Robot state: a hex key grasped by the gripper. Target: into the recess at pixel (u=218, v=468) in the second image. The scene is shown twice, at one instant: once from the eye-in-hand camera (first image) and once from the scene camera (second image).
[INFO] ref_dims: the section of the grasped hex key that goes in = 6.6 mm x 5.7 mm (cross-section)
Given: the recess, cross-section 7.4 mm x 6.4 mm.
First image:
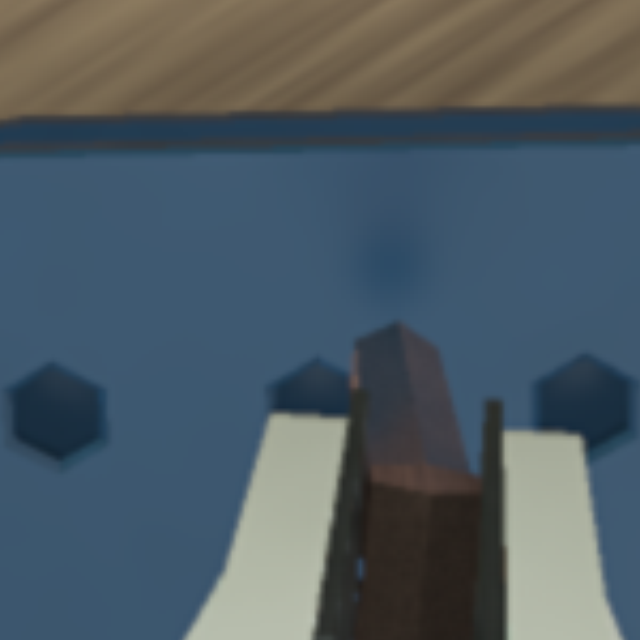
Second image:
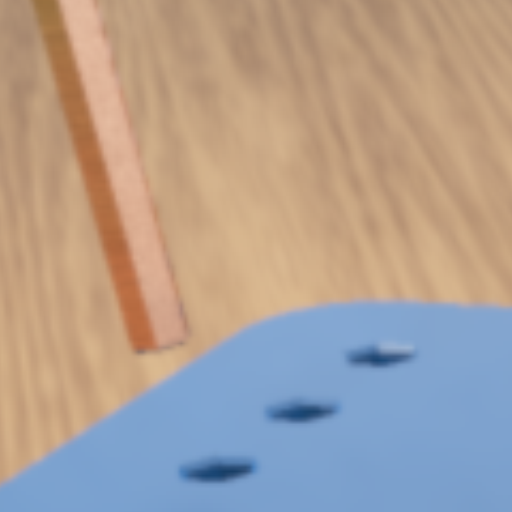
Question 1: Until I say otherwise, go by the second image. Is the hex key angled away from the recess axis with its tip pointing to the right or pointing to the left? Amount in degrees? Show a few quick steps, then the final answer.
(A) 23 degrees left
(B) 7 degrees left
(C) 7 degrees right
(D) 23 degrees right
Tip at (162, 345)
30 mm back along its center line: (77, 45)
If it were straight, that would be at (117, 44)
The difference has a component of 40.5 px to the left
At about 10.46 px/mm, that's 40.5 / 10.46 = 3.9 mm
Its rear end leans asin(3.9 / 30) = 7° that way, so its tip points to the right
So: C
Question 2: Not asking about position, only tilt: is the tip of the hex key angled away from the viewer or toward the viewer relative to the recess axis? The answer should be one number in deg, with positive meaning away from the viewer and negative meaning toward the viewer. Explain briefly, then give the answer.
If it were straight, the hex key would be seen about 74° from end-on
It's seen about 80° from end-on
Its rear end leans 80 - 74 = 6° away from the viewer, so its tip points toward the viewer
So: -6
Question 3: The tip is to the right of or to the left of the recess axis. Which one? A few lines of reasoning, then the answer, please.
Tip at (162, 345), recess at (218, 468)
Gap along the axis ≈ 10.6 mm
Pushed straight in, it lands at (177, 447)
Its miss has a component of 37.8 px to the left
Scale that way ≈ 10.04 px/mm
Offset = 37.8 / 10.04 = 3.8 mm
So: Left
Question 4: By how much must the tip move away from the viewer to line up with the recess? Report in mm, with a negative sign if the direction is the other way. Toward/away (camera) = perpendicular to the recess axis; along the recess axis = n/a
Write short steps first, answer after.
The second image: tip at (162, 345), recess at (218, 468)
The first image: tip at (393, 367), recess at (319, 414)
Let g be the gap along the axis, d the offset away from the second image's camera, and s the offset to the right in the second image
s ≈ -3.8 mm
In the second image it looks 12.7 mm out along the axis: 0.95 g + 0.3 d = 12.7
In the first image it looks 4.9 mm across the axis (right is positive): 0.83 d + 0.55 s = 4.9
Solving: g = 10.7 mm, d = 8.4 mm
So: -8.4
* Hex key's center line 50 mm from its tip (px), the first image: (424, 555)
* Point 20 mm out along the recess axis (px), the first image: (313, 522)
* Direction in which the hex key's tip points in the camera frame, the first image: [0.02, -0.17, 0.98]
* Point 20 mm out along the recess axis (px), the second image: (190, 272)
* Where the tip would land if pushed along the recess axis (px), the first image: (392, 316)
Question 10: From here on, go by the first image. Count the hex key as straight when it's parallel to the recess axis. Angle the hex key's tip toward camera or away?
toward
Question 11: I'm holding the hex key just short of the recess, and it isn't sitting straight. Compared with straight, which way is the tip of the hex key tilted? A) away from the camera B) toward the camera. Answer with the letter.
A
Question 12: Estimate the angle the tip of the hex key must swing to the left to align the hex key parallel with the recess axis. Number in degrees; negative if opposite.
-1
